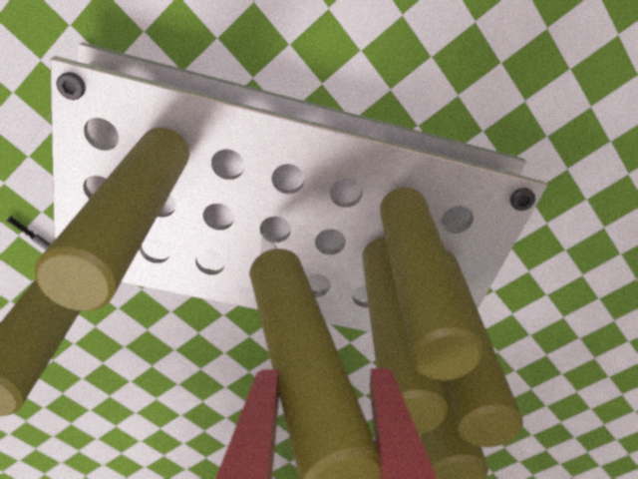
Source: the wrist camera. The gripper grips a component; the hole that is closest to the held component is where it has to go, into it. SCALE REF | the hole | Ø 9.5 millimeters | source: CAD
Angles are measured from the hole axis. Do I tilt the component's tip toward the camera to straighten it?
Yes.
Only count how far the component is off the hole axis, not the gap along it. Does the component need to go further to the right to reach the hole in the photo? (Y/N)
Y
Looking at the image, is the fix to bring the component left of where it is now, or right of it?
The fix is to bring it right.
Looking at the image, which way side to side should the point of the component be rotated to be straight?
Right
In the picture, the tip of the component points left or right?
left
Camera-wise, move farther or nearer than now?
Farther
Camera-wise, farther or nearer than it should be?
Nearer
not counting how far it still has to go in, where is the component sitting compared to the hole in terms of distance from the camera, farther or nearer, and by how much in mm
nearer, 2 mm
